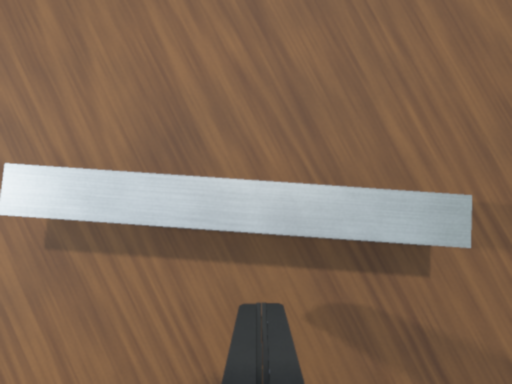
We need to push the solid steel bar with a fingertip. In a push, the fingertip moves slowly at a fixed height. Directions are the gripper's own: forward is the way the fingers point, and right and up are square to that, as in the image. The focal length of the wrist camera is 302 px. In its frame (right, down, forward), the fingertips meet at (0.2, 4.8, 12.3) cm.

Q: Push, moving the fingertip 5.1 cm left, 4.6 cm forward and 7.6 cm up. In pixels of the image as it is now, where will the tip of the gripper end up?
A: (136, 99)

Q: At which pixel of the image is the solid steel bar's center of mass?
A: (236, 205)

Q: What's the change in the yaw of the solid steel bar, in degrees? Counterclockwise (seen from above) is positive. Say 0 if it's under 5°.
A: -25

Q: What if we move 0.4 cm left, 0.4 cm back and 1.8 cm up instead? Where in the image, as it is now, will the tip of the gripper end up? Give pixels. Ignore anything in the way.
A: (250, 283)

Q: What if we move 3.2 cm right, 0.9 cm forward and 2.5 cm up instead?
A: (342, 245)
